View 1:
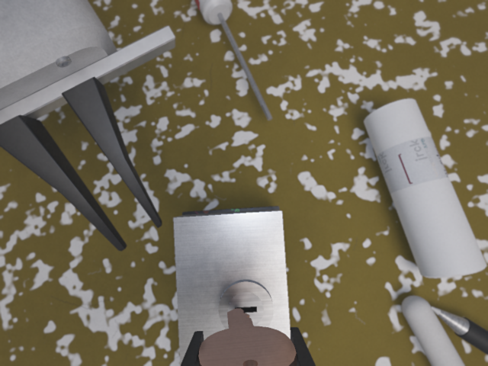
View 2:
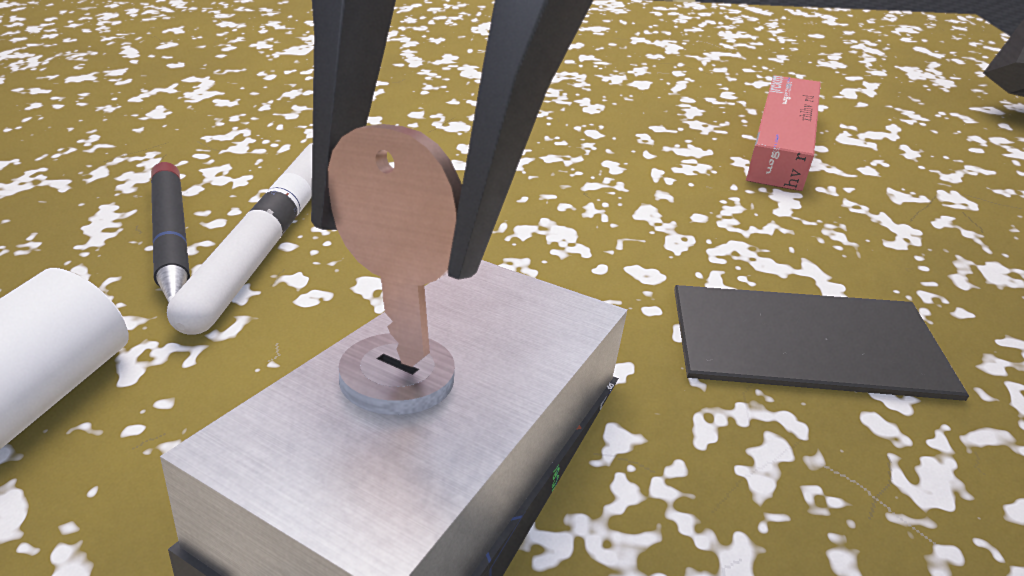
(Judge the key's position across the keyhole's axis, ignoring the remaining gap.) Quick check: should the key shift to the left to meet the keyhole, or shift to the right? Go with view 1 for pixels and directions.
It should shift to the right.

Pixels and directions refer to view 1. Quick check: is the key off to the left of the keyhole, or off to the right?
It's off to the left.

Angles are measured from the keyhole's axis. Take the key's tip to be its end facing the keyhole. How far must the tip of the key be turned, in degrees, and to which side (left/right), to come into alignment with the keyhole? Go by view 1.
7 degrees, right
